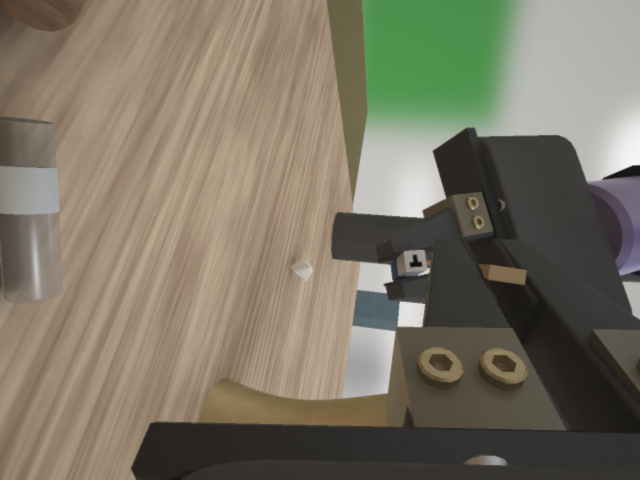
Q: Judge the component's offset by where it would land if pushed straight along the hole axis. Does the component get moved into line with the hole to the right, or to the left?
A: left
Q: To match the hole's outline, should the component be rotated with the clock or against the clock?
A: against
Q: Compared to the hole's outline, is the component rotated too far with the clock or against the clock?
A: with
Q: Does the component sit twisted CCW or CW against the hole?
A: It sits twisted 12° CW.
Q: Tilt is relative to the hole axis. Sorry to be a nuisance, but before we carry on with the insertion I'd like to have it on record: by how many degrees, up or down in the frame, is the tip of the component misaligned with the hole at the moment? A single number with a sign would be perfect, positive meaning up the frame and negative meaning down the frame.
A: +14°
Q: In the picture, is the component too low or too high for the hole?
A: It's too low in the picture.
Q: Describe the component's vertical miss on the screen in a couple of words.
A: Too far down
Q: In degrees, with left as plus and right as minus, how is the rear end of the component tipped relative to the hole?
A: +3°
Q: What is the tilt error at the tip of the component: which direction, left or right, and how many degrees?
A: Right, 3°
